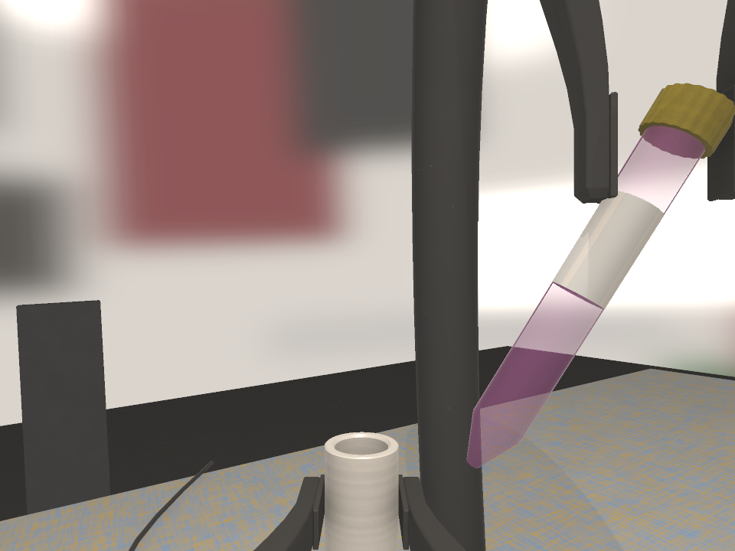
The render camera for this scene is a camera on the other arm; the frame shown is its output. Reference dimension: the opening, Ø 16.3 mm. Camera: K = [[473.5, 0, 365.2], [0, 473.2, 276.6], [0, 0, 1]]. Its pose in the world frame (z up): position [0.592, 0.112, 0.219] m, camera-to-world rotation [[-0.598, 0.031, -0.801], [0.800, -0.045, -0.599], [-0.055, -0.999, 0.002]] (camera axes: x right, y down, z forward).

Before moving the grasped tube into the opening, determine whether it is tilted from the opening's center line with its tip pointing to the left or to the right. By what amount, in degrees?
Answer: 30 degrees left
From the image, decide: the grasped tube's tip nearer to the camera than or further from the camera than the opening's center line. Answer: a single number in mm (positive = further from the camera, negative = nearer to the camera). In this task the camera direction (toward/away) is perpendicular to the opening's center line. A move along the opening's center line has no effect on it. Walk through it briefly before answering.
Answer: Tip at (472, 463), opening at (361, 443)
Gap along the axis ≈ 5.1 mm
Pushed straight in, it lands at (472, 485)
Its miss has a component of 36.8 px nearer to the camera
Scale that way ≈ 1.42 px/mm
Offset = 36.8 / 1.42 = 25.9 mm
So: -25.9
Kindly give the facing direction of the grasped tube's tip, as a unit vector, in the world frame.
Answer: [0.22, -0.50, -0.84]
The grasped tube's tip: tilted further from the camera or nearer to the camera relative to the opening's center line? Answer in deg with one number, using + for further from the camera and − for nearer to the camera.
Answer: +5
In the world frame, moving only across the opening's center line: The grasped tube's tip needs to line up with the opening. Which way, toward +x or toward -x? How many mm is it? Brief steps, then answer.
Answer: Move to the right ≈ -29.7 mm, along [-0.52, 0.85, -0.05]
Move further from the camera ≈ 25.9 mm, along [-0.85, -0.52, 0.00]
x: -29.7 × -0.52 + 25.9 × -0.85 = -6.6 mm
So: 6.6 mm -x
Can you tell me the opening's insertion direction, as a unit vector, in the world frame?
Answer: [0.03, -0.04, -1.00]
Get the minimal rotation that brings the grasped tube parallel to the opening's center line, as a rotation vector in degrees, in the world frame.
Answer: [28, 11, 0]
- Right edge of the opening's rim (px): (388, 444)
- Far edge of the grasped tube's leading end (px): (471, 461)
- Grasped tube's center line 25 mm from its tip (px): (526, 377)
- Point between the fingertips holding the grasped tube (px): (664, 198)
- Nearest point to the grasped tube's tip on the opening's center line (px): (361, 426)
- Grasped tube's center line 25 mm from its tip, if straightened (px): (472, 361)
